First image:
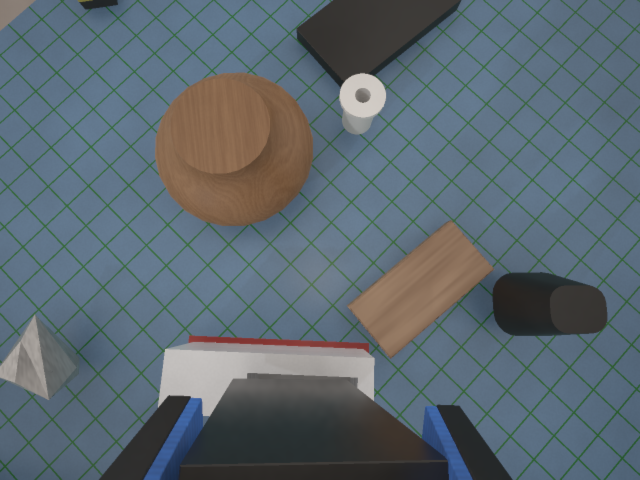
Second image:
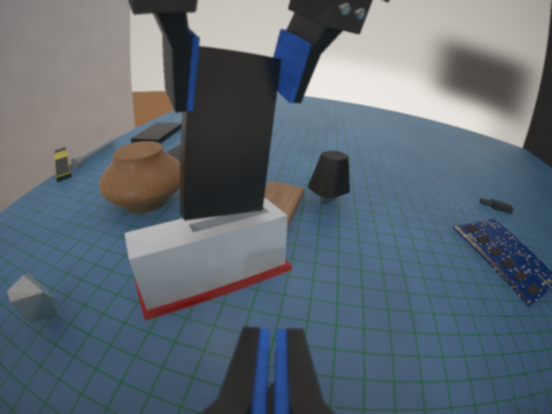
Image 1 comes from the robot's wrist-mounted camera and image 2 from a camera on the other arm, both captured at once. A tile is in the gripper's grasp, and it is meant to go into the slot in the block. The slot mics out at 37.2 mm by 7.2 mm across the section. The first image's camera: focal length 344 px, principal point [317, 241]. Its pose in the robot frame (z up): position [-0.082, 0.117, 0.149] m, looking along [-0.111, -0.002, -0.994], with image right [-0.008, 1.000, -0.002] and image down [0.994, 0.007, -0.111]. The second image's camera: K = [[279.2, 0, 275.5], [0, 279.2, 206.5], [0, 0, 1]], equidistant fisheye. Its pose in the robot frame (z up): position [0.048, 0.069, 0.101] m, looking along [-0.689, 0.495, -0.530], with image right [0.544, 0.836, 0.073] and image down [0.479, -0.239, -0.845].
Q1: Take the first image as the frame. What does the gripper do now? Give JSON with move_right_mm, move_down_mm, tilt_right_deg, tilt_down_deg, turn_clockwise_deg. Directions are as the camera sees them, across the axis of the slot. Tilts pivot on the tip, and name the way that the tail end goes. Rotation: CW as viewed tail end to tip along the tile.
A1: {"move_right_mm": 3.5, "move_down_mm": -0.3, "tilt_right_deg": -8, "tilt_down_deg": 1, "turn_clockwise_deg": 0}
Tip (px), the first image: [290, 390]
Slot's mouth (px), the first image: [301, 386]
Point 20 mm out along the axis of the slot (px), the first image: [299, 402]
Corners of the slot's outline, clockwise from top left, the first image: [247, 372], [357, 377], [357, 400], [245, 395]
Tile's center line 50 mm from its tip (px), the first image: [306, 445]
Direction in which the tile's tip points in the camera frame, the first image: [-0.13, 0.22, 0.97]
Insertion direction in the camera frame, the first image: [0.00, 0.20, 0.98]
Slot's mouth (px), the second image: [230, 218]
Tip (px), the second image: [222, 212]
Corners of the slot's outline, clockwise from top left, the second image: [188, 224], [262, 205], [269, 212], [193, 232]
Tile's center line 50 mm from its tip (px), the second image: [231, 94]
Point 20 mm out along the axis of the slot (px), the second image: [227, 176]
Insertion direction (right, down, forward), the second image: [-0.03, 0.88, 0.47]
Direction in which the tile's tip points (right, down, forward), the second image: [-0.12, 0.92, 0.38]
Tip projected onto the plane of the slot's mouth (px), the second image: [223, 220]
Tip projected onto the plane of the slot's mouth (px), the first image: [291, 387]
